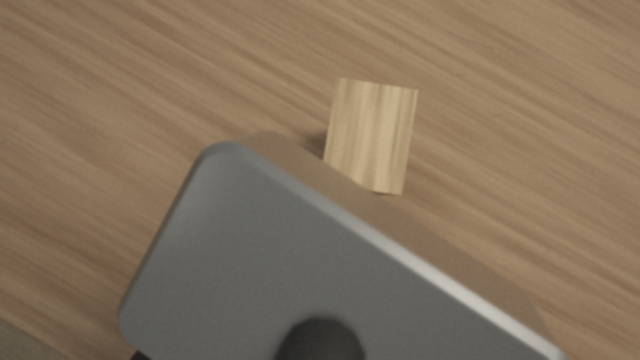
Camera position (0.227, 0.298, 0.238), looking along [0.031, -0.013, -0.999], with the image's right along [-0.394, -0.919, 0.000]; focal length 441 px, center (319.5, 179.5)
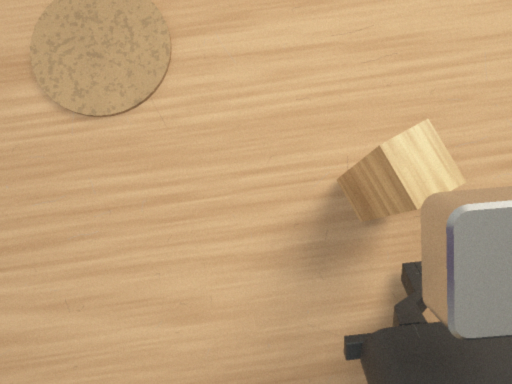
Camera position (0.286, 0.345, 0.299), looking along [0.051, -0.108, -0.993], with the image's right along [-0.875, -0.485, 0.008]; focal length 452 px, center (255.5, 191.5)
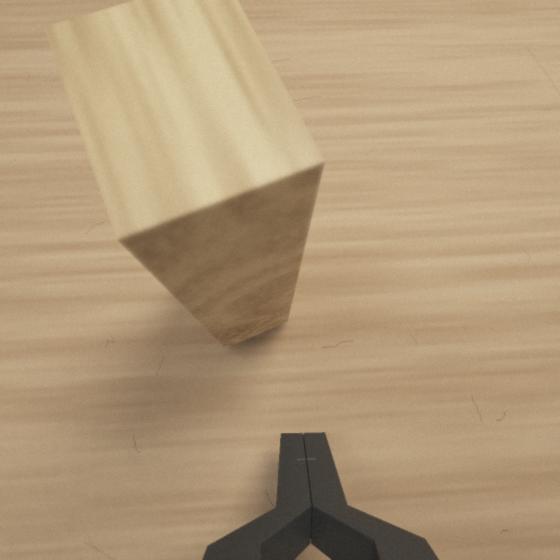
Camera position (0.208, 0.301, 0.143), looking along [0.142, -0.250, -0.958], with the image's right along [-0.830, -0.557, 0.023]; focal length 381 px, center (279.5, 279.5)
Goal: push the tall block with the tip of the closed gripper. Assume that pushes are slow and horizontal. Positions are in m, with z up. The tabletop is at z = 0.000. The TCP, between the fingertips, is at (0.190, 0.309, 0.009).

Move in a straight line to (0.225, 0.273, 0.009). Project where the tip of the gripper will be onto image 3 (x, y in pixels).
(274, 299)

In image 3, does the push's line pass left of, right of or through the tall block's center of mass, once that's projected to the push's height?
Right of it

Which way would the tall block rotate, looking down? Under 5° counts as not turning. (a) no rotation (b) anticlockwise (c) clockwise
b
